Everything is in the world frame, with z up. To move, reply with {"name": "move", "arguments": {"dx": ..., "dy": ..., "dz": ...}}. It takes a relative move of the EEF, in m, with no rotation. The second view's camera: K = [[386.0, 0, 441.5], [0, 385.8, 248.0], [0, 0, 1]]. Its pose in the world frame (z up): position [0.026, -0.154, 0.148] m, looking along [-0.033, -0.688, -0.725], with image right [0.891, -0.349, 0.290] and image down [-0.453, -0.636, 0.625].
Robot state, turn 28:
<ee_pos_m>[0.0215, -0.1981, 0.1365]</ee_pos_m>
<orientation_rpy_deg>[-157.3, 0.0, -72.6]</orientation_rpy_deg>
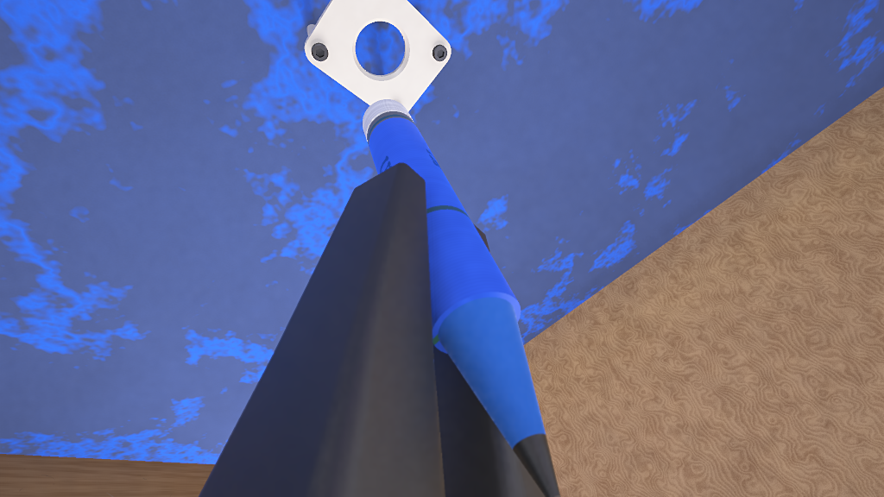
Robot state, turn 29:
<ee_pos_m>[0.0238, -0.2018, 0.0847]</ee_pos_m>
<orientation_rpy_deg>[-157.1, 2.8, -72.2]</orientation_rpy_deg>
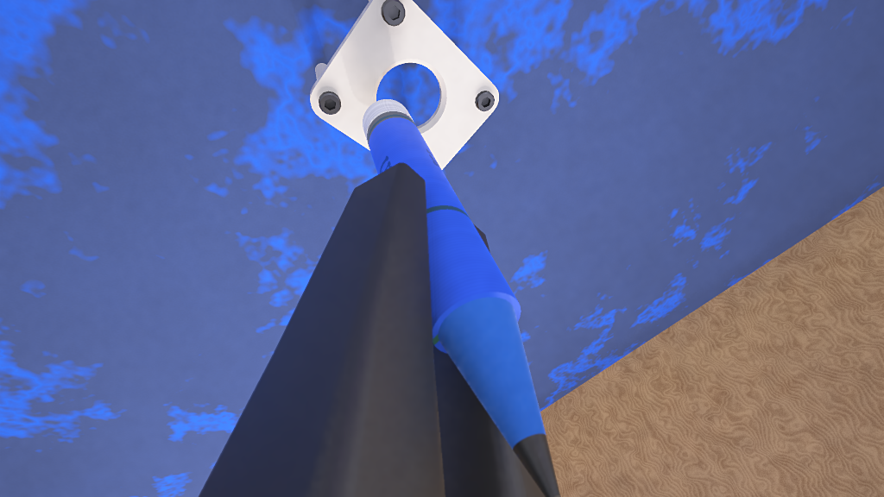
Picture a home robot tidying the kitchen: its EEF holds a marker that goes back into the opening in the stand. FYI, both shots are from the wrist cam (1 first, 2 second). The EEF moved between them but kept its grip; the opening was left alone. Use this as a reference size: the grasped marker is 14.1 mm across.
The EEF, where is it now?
[0.0238, -0.2018, 0.0847]

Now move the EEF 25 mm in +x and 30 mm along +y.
{"name": "move", "arguments": {"dx": 0.0250, "dy": 0.0300, "dz": 0.0000}}

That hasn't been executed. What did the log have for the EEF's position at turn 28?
[0.0215, -0.1981, 0.1365]

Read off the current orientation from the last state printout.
[-157.1, 2.8, -72.2]
